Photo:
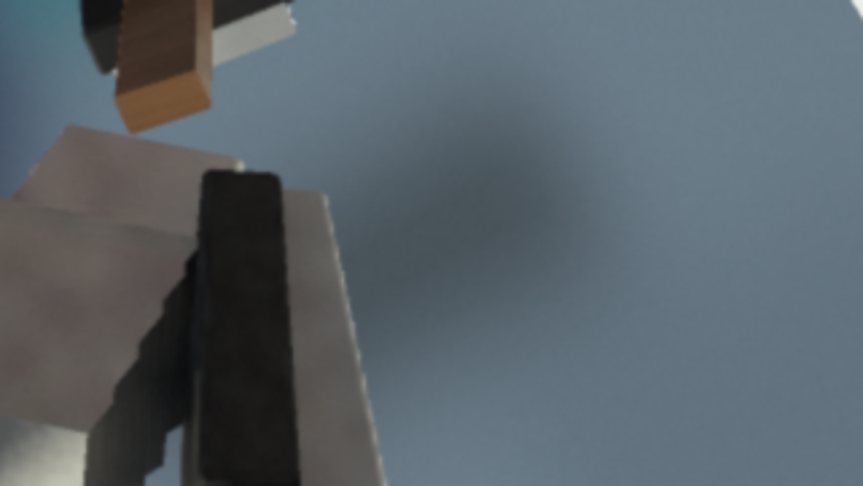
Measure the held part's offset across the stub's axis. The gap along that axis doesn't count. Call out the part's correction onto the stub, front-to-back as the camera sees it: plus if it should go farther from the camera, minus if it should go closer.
+1.3 mm
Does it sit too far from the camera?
No.
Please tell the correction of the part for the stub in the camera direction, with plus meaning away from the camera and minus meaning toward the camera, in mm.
+1.3 mm
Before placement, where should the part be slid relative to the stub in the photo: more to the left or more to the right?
It should be slid more to the right.
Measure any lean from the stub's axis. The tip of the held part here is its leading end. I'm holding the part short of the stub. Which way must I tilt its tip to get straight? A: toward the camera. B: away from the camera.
A
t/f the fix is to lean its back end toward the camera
false
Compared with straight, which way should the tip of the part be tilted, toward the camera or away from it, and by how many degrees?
Toward the camera, 5°
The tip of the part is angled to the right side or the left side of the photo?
It is angled to the right side.
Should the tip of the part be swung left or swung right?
It should be swung left.
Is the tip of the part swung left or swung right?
It's swung right.
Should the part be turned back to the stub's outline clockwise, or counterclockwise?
counterclockwise
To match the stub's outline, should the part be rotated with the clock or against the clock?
against
